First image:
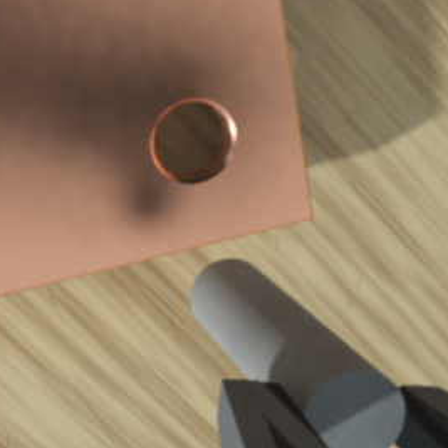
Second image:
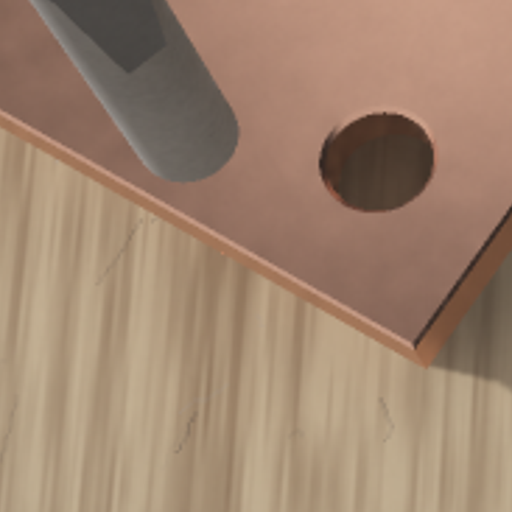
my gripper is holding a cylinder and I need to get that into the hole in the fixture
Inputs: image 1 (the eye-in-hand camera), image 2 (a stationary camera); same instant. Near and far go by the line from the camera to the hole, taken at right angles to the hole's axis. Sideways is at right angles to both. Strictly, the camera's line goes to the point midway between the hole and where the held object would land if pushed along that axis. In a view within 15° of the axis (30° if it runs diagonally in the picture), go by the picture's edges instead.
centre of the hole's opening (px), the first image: (193, 141)
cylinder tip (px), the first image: (227, 295)
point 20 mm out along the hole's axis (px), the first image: (230, 168)
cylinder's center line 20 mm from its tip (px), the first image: (283, 350)
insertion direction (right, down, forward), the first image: [-0.03, -0.32, 0.95]
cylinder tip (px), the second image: (187, 135)
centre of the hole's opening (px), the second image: (378, 158)
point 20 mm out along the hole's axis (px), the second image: (327, 67)
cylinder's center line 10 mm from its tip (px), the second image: (156, 88)
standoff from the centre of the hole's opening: 25.7 mm
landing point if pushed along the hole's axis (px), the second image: (264, 248)
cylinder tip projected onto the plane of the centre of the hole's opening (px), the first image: (181, 242)
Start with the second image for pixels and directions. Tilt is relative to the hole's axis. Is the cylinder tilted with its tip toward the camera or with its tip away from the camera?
It's tilted 2° with its tip away from the camera.
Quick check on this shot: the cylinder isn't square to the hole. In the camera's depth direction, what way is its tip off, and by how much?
Away from the camera, 2°
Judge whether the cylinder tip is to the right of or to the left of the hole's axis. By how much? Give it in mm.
14.5 mm left
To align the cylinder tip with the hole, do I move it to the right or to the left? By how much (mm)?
14.5 mm right
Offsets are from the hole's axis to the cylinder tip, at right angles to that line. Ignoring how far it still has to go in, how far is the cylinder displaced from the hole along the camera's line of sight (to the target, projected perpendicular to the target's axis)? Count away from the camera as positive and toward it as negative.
-2.5 mm
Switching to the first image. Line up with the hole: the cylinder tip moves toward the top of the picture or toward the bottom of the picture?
up
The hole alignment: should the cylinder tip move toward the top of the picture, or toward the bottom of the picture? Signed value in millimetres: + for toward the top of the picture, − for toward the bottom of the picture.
14.7
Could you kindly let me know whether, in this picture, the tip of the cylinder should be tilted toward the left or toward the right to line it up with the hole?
The tip should be tilted toward the right.
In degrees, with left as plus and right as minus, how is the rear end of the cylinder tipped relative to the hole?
-2°
